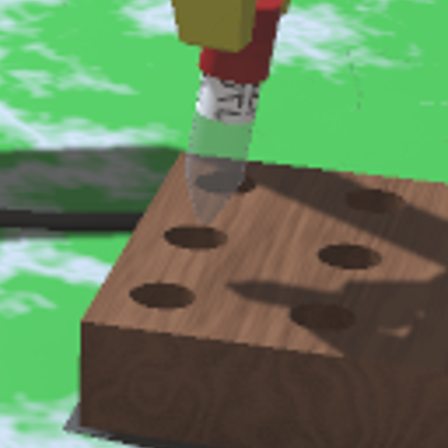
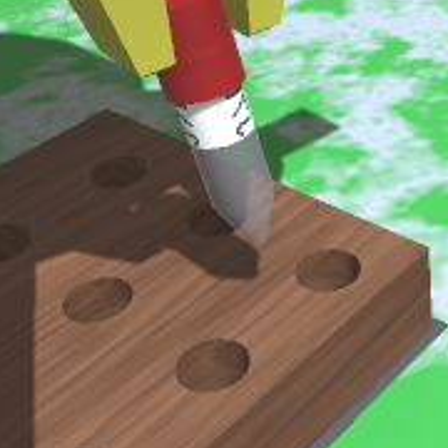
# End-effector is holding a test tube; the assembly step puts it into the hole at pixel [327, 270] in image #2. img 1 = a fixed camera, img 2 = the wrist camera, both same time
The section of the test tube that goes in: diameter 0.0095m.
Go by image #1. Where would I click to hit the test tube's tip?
[204, 220]

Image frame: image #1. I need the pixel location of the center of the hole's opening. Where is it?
[163, 295]

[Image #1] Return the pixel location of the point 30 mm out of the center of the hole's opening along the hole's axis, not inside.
[167, 127]

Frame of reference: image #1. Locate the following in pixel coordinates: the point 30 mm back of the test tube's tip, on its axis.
[236, 54]

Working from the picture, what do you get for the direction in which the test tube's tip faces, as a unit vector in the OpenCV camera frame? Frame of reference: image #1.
[-0.10, 0.94, 0.31]

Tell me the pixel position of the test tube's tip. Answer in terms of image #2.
[258, 241]

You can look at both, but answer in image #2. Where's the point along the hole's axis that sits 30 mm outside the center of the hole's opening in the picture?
[307, 114]

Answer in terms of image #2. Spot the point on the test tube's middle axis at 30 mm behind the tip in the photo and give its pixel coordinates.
[198, 64]

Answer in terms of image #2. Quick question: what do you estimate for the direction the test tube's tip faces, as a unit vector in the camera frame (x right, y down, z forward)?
[0.14, 0.80, 0.59]

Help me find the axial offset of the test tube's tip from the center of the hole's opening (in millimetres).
10.3 mm

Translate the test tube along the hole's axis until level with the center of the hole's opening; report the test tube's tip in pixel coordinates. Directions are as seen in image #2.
[268, 290]

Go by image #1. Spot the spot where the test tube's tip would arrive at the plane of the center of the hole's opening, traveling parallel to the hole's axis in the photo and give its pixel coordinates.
[202, 277]

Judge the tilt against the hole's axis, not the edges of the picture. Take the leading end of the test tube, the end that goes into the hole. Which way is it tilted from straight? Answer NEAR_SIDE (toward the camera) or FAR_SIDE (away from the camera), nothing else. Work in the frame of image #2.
NEAR_SIDE

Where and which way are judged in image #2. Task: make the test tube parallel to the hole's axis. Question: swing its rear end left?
no

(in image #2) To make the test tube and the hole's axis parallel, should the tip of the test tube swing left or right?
left

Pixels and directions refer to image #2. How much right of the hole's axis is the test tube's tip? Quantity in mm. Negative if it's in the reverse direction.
-10.1

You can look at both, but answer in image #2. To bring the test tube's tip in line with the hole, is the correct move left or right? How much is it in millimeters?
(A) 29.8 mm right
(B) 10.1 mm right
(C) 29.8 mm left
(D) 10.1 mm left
B

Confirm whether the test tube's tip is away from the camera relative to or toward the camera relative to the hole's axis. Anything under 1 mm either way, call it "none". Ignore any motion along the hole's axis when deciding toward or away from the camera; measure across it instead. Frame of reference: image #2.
toward

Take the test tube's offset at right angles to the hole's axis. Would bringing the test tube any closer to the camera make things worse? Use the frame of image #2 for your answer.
Yes
